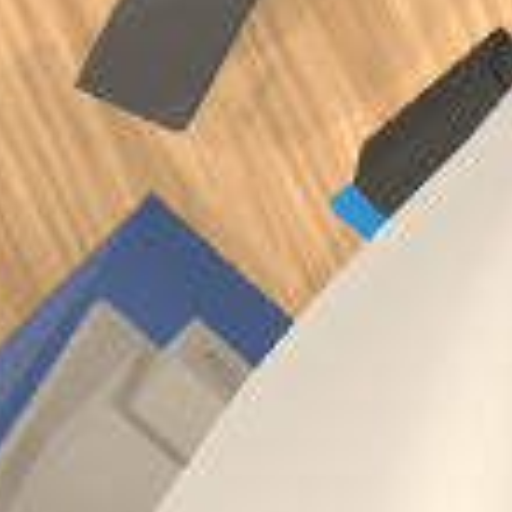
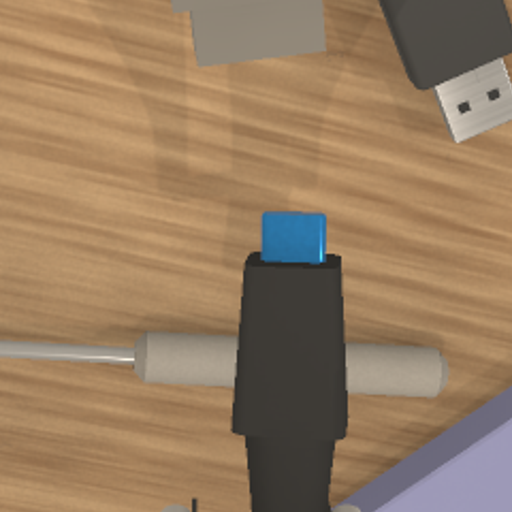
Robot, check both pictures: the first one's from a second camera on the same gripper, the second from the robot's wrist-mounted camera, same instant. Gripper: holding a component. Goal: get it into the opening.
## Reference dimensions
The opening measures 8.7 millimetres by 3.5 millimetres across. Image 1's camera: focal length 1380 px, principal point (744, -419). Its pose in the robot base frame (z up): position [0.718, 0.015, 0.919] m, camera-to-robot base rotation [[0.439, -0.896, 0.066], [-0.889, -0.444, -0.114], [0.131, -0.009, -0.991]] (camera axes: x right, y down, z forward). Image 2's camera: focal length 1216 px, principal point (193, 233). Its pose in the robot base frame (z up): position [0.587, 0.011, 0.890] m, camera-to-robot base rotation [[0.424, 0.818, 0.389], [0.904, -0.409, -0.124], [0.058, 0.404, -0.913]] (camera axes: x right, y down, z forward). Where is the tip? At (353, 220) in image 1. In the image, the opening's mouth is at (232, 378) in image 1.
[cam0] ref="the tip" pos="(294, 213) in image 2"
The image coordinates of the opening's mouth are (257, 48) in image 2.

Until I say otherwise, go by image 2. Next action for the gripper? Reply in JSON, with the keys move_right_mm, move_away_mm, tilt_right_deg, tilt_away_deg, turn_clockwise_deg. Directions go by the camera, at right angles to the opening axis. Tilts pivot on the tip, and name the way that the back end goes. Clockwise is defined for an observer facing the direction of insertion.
{"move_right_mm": -2.4, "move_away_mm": -0.9, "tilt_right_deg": 6, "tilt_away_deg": 13, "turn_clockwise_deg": 12}
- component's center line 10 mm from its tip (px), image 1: (421, 170)
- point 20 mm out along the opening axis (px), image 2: (273, 214)
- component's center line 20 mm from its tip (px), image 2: (291, 375)
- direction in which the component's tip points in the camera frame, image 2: [0.00, -0.98, -0.20]
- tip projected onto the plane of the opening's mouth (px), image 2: (279, 44)
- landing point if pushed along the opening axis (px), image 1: (217, 360)
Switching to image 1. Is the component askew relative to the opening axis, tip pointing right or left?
left
